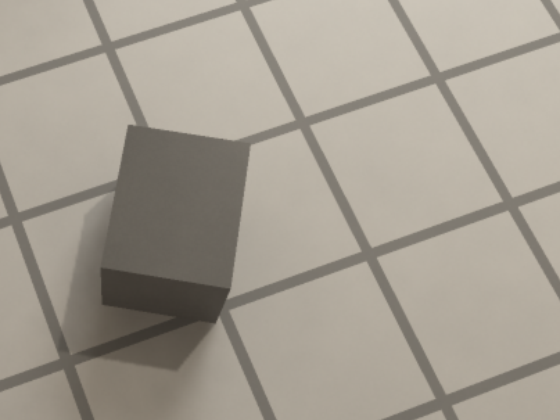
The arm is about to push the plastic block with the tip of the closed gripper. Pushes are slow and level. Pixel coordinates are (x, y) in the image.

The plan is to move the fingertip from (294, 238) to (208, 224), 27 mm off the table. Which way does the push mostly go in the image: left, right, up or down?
left

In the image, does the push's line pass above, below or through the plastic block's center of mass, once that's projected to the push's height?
Through it

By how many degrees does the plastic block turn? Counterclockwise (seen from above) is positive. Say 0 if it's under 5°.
0
